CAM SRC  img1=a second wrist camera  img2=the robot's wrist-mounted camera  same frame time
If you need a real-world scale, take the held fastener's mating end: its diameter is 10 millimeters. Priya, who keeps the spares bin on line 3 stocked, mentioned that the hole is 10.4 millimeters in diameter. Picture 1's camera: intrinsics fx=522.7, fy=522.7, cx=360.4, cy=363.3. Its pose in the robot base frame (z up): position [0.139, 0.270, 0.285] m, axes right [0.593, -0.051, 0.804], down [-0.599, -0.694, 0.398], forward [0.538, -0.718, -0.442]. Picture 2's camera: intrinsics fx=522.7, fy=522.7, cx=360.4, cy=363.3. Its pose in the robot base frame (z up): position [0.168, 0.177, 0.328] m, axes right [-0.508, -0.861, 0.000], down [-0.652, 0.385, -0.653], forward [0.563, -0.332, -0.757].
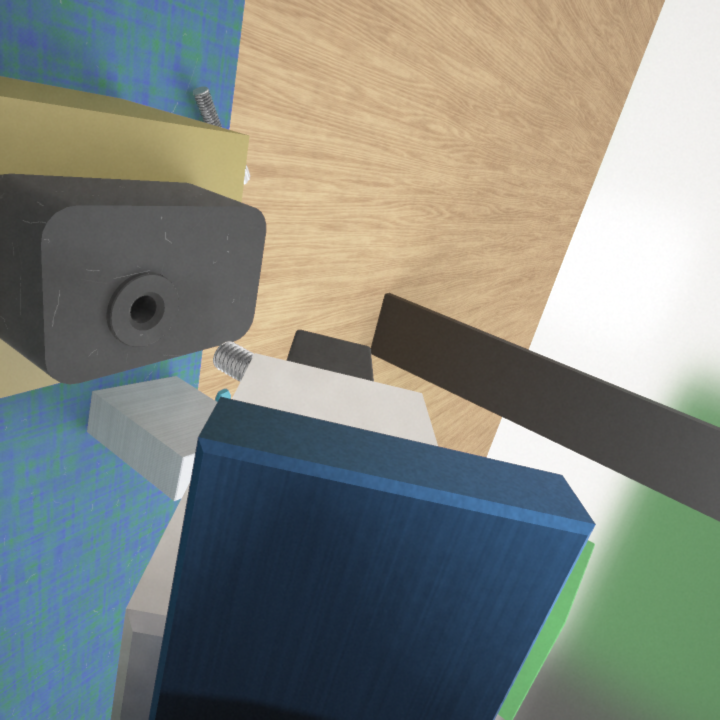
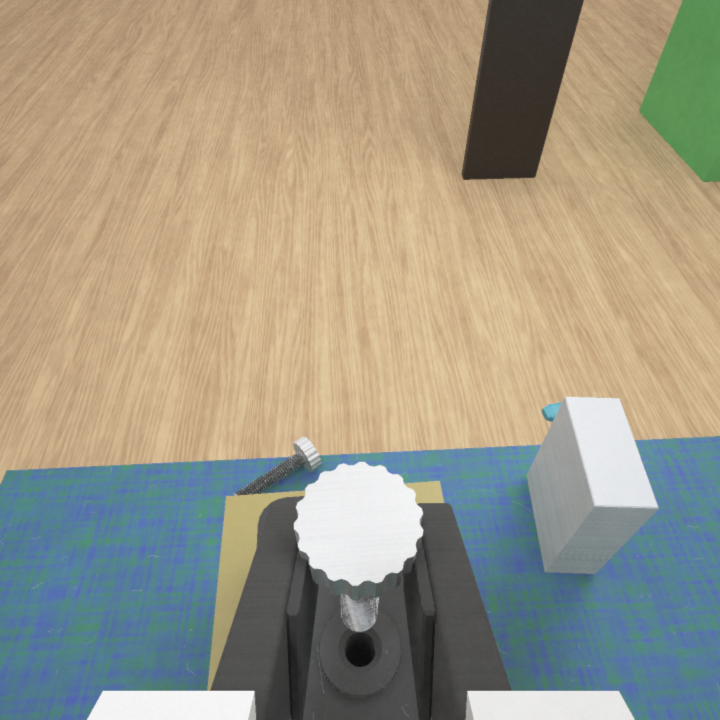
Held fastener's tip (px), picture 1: [224, 354]
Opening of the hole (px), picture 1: [147, 311]
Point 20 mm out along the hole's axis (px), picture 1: [184, 332]
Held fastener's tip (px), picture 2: [359, 612]
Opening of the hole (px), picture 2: [360, 647]
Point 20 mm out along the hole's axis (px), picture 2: [360, 631]
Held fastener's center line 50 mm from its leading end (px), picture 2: [358, 538]
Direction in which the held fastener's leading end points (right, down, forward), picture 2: [0.00, 0.66, 0.76]
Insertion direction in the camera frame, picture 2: [0.00, 0.65, 0.76]
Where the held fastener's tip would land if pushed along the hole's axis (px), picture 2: [359, 647]
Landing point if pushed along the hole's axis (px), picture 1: [147, 311]
